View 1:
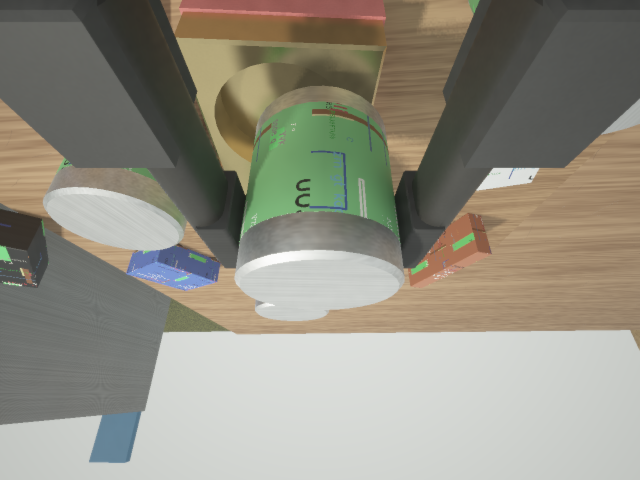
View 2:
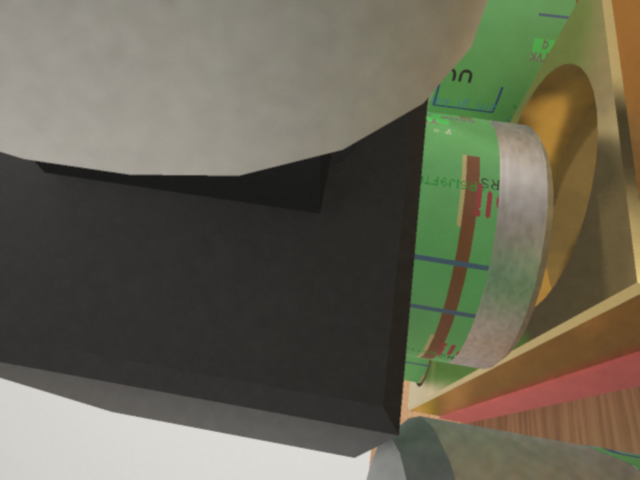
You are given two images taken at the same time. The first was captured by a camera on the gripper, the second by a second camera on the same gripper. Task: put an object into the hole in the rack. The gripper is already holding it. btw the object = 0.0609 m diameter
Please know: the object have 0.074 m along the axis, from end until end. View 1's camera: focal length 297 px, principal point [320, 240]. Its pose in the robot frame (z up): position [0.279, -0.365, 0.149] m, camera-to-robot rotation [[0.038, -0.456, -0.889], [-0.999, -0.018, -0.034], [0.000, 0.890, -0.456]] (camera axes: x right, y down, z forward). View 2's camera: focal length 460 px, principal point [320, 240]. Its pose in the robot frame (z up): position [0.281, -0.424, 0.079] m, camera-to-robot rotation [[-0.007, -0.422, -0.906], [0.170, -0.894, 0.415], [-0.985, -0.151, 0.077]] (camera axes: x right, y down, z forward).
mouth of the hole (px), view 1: [284, 128]
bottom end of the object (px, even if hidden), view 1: [320, 141]
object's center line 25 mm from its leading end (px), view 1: [320, 183]
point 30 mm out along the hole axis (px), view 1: [280, 177]
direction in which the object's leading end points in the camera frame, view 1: [0.01, -0.89, 0.46]
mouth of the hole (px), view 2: [531, 191]
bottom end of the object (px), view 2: [502, 248]
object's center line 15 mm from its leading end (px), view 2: [443, 239]
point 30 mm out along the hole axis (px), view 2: [419, 176]
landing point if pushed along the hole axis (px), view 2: [532, 252]
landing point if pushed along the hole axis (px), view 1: [320, 130]

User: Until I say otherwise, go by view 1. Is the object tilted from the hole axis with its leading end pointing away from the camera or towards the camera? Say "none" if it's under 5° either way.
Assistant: none
